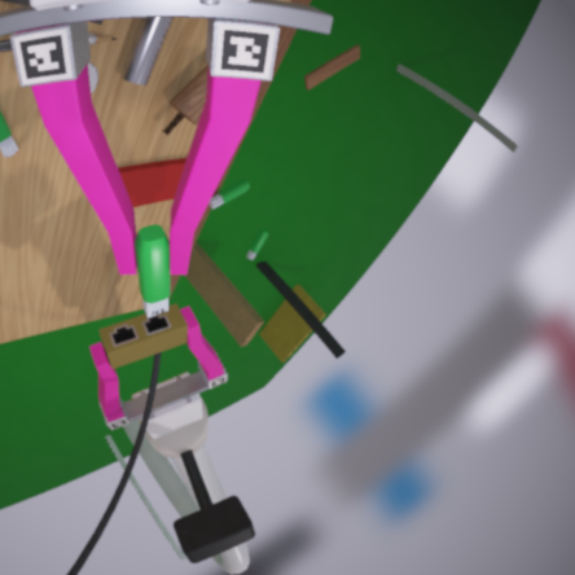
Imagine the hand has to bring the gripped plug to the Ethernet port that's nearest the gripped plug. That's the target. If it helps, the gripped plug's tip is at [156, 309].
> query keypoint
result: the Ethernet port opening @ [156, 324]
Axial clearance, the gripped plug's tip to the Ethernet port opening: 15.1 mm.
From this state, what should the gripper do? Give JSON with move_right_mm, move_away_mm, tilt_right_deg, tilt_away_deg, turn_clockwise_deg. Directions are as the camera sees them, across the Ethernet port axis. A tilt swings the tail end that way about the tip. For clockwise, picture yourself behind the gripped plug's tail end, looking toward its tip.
{"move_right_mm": -0.1, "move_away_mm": 0.0, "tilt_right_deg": 0, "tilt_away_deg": 0, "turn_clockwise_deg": 0}
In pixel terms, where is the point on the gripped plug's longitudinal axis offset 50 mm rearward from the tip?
[152, 242]
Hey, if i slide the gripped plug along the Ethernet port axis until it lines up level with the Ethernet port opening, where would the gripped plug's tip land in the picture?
[156, 324]
